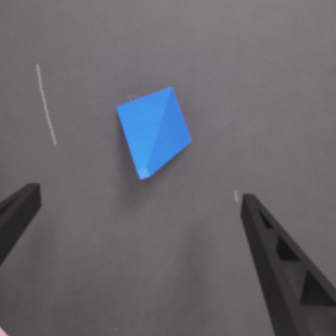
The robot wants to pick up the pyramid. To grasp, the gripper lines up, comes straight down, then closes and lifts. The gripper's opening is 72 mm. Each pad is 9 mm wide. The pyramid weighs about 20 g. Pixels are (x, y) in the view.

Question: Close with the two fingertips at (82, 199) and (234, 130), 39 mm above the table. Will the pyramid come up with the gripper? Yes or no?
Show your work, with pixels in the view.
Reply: Way in: clear.
The fingers overlap it by 17 mm from their tips.
Width at the pads: 13 mm
Once gripped, the pads press on it about 15° from head-on.
Weight: about 20 g
Center of mass: (152, 134), 5 mm horizontally from the middle of where it's gripped
The pads can hold that.
Answer: Yes
